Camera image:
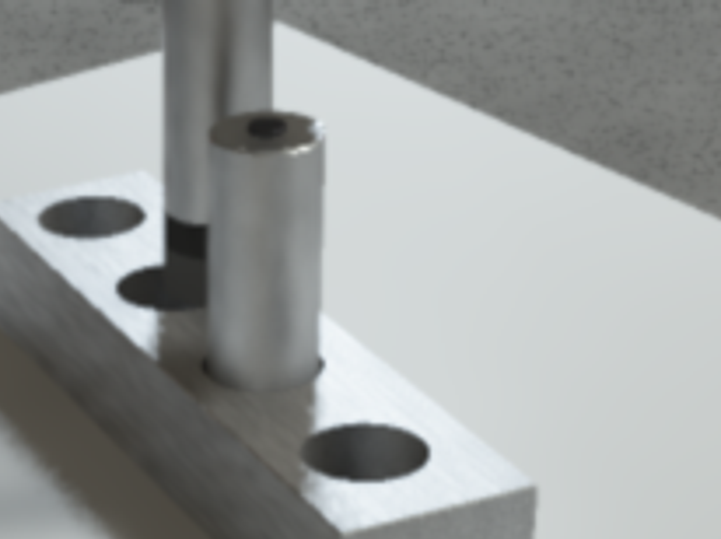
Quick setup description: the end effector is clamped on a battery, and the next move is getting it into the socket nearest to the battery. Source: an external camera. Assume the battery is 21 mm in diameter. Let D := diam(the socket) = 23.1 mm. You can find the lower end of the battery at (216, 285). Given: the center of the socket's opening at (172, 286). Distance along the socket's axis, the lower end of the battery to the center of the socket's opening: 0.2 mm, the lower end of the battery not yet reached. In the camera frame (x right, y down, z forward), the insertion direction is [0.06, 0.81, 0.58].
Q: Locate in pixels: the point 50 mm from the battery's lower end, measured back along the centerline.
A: (217, 39)

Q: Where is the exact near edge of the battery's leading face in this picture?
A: (216, 308)

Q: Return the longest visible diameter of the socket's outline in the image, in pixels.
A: 116 px

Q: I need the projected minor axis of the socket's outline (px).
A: 48 px

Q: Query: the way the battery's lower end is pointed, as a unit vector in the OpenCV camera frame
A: [0.06, 0.81, 0.58]

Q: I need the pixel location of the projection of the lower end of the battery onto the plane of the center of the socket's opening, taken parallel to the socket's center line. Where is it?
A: (216, 286)

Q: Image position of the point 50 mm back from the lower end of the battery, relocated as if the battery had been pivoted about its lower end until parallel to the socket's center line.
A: (217, 39)

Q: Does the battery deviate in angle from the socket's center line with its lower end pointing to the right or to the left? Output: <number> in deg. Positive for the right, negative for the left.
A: 0
